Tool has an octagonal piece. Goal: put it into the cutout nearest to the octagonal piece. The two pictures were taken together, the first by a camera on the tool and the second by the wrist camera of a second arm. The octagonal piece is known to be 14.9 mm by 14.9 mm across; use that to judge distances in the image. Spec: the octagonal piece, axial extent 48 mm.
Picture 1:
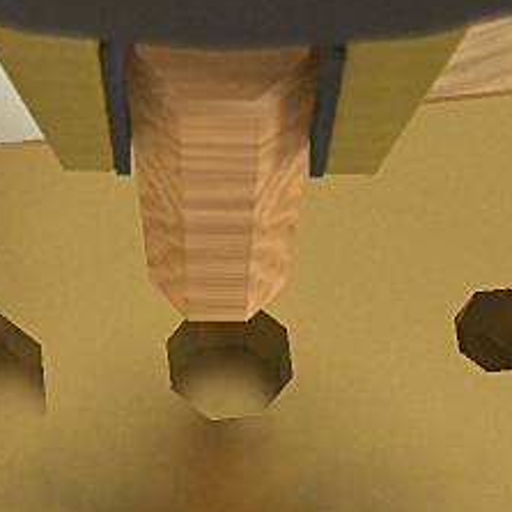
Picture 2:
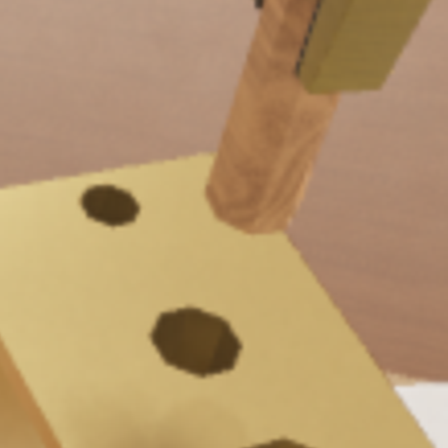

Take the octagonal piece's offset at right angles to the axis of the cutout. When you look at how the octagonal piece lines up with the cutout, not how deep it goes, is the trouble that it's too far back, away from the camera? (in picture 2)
No

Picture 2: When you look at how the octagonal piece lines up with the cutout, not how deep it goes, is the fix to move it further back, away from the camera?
Yes

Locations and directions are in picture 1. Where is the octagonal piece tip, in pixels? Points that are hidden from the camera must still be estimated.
(218, 259)

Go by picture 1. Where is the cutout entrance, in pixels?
(229, 359)

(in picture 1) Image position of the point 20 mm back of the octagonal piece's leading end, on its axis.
(219, 180)

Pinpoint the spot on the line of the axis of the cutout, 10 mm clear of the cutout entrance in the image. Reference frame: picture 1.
(230, 334)

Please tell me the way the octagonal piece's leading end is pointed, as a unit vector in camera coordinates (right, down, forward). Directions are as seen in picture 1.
[0.01, 0.20, 0.98]

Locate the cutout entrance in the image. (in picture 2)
(196, 341)

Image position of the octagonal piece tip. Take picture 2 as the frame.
(249, 206)

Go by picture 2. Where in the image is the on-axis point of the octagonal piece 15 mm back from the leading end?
(272, 139)

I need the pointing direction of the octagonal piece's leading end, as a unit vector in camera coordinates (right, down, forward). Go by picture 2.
[-0.29, 0.67, 0.69]

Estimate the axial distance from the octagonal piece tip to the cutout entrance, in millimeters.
36

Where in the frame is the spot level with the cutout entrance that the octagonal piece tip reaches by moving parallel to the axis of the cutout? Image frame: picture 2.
(200, 348)

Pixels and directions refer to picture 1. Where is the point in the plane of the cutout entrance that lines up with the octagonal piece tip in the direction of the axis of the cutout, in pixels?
(216, 360)

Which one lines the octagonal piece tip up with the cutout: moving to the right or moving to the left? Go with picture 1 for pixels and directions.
right

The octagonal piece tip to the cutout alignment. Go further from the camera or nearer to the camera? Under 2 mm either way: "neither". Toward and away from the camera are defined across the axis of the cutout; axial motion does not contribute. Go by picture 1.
neither
